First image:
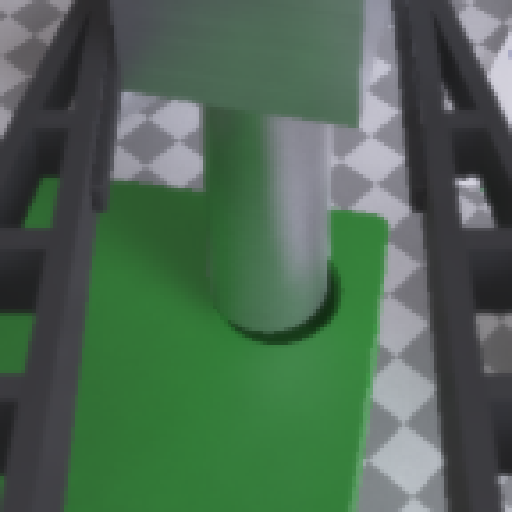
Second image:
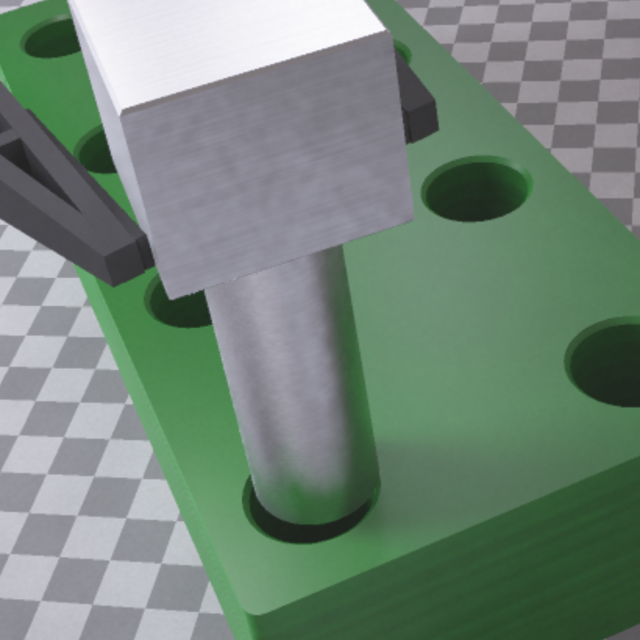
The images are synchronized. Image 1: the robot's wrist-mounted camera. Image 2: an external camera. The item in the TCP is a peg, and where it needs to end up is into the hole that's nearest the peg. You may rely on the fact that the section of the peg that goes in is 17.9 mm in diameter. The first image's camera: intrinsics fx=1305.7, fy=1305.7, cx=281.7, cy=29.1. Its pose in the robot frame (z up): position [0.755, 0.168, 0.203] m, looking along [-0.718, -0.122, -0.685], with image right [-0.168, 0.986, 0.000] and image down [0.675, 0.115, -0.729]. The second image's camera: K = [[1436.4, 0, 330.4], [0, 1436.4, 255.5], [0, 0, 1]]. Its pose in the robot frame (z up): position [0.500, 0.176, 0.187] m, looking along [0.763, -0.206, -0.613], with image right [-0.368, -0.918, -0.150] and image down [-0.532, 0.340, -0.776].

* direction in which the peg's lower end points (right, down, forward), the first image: [0.00, 0.75, 0.66]
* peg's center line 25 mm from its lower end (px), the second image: (289, 347)
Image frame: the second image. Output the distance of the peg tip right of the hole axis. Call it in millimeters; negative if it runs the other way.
1.2
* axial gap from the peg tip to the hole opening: 1.9 mm
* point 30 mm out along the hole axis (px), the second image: (274, 332)
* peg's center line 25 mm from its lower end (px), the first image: (266, 170)
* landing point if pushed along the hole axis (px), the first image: (268, 290)
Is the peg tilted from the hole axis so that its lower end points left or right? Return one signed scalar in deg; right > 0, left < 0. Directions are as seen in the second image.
-1
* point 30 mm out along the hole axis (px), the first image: (276, 159)
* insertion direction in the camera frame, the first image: [0.00, 0.73, 0.68]
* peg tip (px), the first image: (268, 282)
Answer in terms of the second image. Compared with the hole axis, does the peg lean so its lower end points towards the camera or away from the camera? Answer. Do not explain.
away
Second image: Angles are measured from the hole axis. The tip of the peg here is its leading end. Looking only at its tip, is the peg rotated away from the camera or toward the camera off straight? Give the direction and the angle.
Away from the camera, 2°
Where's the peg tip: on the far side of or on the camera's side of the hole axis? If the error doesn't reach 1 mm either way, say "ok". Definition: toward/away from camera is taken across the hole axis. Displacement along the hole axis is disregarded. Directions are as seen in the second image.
ok
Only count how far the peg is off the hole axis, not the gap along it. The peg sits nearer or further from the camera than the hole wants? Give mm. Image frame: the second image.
Further, 0.7 mm.
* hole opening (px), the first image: (277, 289)
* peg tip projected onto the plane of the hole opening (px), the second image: (318, 484)
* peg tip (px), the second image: (316, 474)
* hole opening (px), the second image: (311, 489)
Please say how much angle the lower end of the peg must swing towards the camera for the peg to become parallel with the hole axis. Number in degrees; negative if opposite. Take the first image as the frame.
-2
